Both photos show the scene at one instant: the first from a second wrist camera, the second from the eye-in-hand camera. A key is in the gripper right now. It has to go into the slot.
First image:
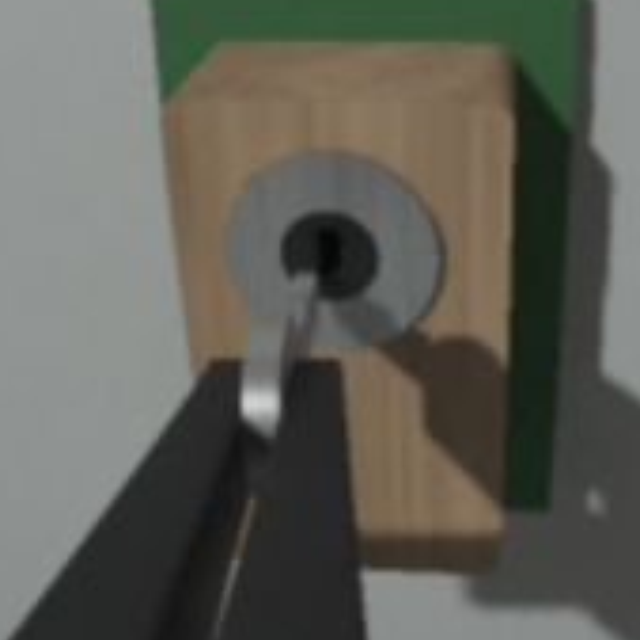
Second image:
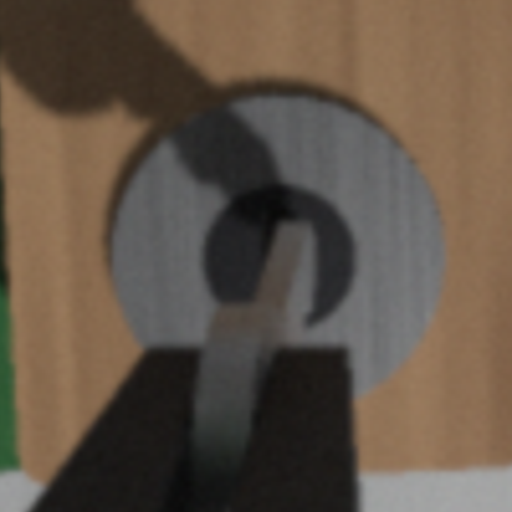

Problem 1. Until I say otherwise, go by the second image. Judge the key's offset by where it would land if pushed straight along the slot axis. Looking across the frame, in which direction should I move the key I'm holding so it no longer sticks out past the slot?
To the left.
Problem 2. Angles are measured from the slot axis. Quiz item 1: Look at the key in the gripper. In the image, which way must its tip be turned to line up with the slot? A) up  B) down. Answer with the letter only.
B
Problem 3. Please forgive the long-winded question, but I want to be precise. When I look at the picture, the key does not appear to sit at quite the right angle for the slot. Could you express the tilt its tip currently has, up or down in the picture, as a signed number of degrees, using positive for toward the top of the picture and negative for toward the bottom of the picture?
+8°
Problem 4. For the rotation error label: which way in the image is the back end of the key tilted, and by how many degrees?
Left, 4°
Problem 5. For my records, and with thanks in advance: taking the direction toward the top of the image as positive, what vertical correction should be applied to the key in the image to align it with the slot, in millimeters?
-1.8 mm
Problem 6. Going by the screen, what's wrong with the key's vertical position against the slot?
It's high
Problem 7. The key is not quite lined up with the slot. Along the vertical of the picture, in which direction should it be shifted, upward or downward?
Downward
